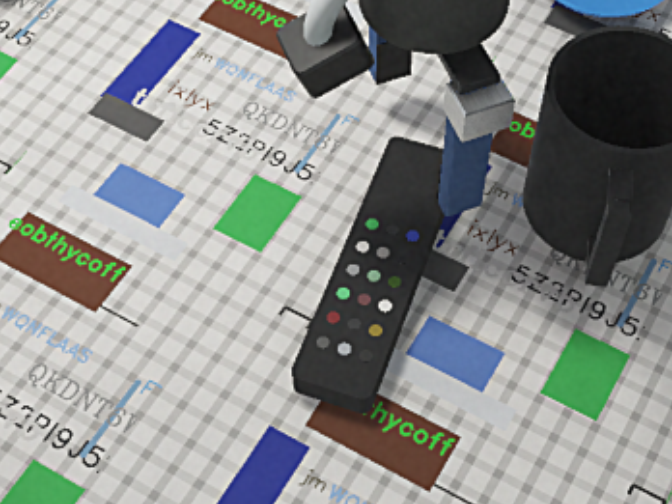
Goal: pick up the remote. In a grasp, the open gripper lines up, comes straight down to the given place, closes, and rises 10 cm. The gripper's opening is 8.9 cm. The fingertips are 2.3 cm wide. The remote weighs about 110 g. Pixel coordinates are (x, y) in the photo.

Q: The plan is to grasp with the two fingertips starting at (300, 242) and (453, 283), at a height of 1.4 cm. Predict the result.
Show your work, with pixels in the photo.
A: Way in: clear.
The fingers overlap it by 0.4 cm from their tips.
Width at the pads: 4.4 cm
Once gripped, the pads press on it head-on.
Weight: about 110 g
Center of mass: (380, 267), 0.1 cm horizontally from the middle of where it's gripped
The pads can hold that.
Answer: It's held firmly, and lifts cleanly.
